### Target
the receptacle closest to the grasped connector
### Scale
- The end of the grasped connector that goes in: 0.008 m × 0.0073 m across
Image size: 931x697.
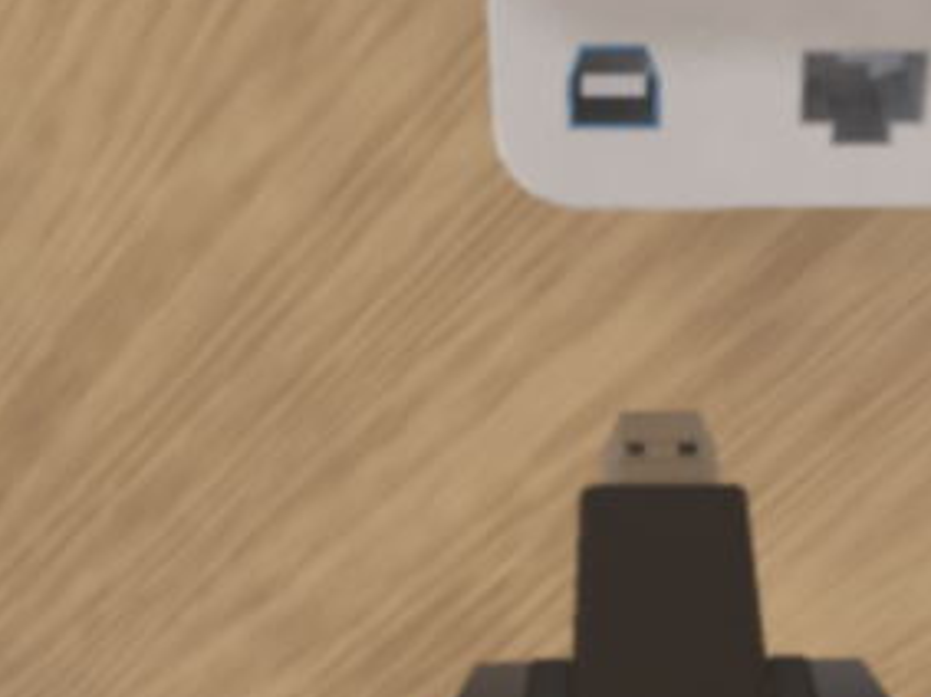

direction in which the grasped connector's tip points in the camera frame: [-0.02, -0.48, 0.88]
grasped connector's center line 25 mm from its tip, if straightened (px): (667,659)
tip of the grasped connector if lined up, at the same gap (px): (608,384)
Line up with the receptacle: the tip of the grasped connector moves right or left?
left
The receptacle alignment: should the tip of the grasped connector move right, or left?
left
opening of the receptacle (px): (613,87)
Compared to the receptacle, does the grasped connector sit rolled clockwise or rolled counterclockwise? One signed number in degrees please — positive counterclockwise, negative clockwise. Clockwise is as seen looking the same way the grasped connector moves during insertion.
0
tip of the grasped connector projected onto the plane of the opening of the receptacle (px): (648,140)
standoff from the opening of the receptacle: 67.2 mm
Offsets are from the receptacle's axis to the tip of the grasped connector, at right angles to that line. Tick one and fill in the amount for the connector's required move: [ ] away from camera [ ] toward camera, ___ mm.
Toward camera, 5.6 mm
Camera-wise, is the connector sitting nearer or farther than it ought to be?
farther
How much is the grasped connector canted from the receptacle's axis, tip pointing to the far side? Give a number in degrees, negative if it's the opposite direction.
0
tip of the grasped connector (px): (660,454)
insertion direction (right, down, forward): [-0.02, -0.48, 0.88]
